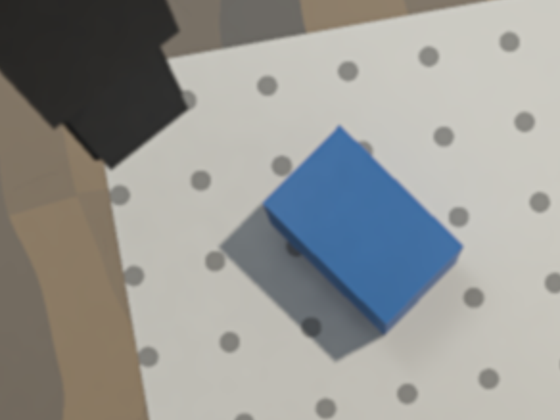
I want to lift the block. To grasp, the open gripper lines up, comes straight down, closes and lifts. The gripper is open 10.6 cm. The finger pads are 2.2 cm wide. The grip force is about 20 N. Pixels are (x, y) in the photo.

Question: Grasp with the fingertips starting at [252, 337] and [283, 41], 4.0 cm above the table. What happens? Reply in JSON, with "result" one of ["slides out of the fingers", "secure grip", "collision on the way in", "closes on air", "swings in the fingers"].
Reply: {"result": "closes on air"}
